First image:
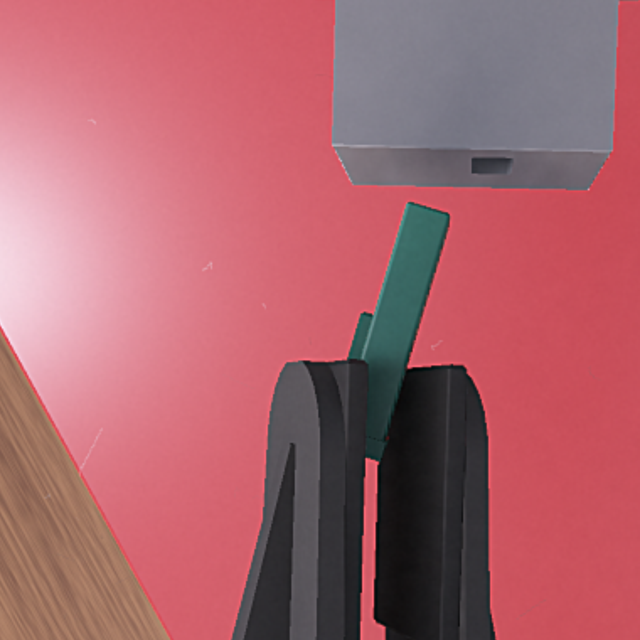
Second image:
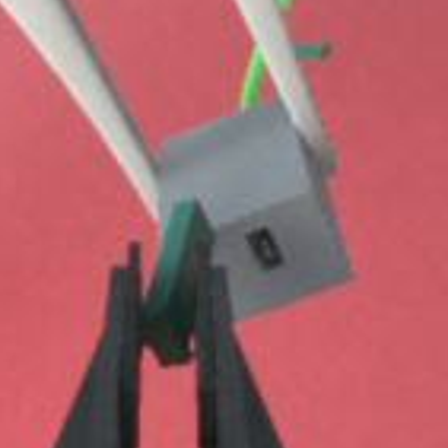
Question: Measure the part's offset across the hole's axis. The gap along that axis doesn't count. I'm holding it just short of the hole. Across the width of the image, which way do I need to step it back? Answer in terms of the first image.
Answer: To the right.

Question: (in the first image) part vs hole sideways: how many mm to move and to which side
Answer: 7 mm, right

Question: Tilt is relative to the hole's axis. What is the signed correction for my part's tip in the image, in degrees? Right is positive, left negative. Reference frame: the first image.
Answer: -15°

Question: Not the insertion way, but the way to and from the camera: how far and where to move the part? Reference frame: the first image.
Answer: 17 mm farther from the camera

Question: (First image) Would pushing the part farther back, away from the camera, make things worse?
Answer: No
